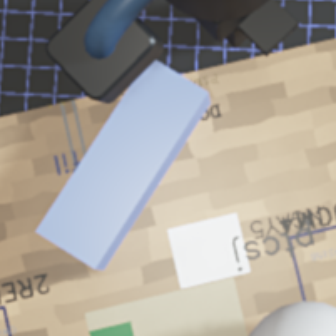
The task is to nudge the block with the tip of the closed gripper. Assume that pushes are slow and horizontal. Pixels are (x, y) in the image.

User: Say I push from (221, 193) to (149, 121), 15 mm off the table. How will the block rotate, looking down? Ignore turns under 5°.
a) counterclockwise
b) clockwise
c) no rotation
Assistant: a
